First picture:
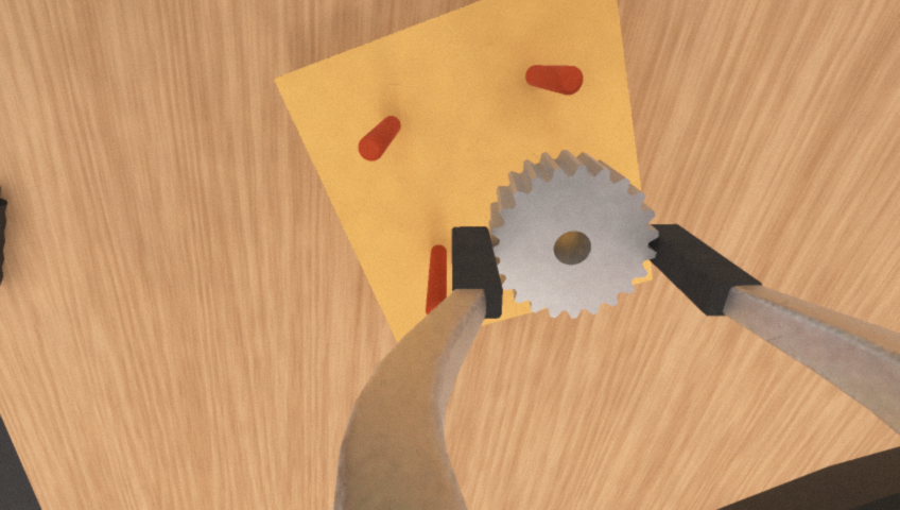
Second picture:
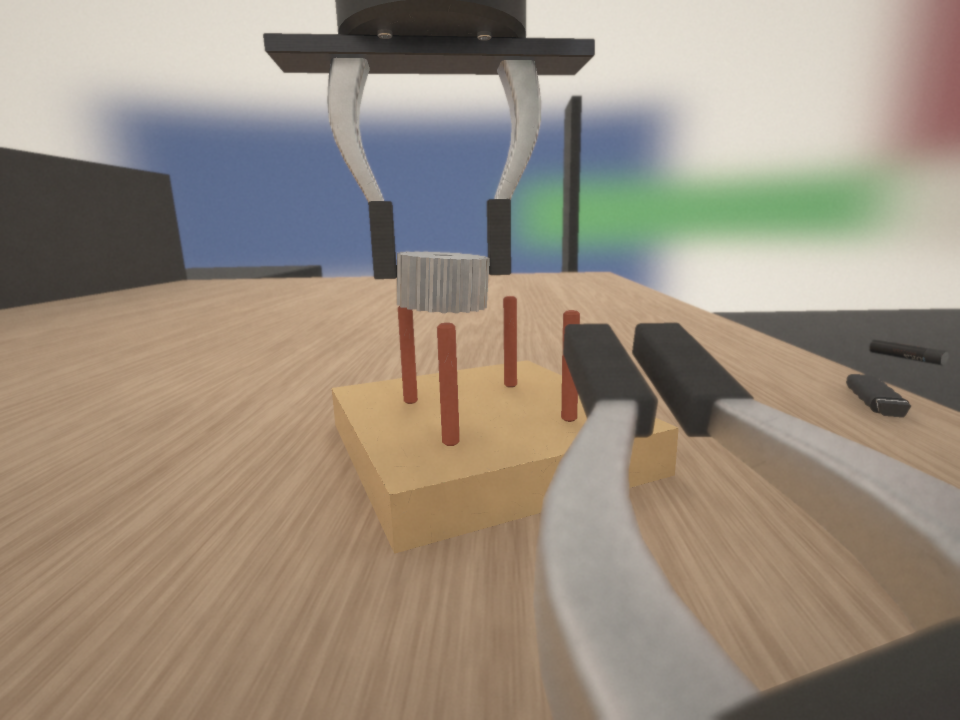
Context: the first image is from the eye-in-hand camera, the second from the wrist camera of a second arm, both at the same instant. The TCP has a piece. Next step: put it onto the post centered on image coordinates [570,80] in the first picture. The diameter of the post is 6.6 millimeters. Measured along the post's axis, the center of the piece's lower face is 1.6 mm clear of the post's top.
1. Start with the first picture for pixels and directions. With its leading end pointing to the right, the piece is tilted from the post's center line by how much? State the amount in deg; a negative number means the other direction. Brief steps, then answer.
Leading end at x=557, y=219
20 mm back along its center line: x=572, y=247
If it were straight, that would be at x=578, y=249
The difference has a component of 6.5 px to the left
At about 4.35 px/mm, that's 6.5 / 4.35 = 1.5 mm
Its tail end leans asin(1.5 / 20) = 4° that way, so its leading end points to the right
Answer: 4

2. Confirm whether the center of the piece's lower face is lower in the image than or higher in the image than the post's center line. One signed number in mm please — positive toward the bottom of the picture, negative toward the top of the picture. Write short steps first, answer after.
Leading end at x=557, y=219, post at x=570, y=80
Gap along the axis ≈ 1.6 mm
Pushed straight on, it lands at x=555, y=217
Its miss has a component of 136.9 px toward the bottom of the picture
Scale that way ≈ 3.93 px/mm
Offset = 136.9 / 3.93 = 34.8 mm
Answer: 34.8

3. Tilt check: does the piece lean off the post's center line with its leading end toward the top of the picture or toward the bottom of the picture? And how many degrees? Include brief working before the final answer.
Leading end at x=557, y=219
20 mm back along its center line: x=572, y=247
If it were straight, that would be at x=578, y=249
The difference has a component of 2.1 px toward the top of the picture
At about 4.02 px/mm, that's 2.1 / 4.02 = 0.5 mm
Its tail end leans asin(0.5 / 20) = 1° that way, so its leading end points toward the bottom of the picture
Answer: 1° down
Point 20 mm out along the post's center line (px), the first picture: x=598, y=84
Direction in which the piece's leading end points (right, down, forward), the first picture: [0.07, -0.40, 0.91]
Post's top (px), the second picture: x=446, y=323
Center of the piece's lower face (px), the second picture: x=441, y=305
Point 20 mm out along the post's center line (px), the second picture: x=443, y=265
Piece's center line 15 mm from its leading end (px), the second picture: x=443, y=268
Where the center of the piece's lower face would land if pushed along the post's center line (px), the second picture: x=442, y=308

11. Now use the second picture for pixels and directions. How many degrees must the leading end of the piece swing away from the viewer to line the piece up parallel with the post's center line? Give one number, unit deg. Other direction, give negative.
-1
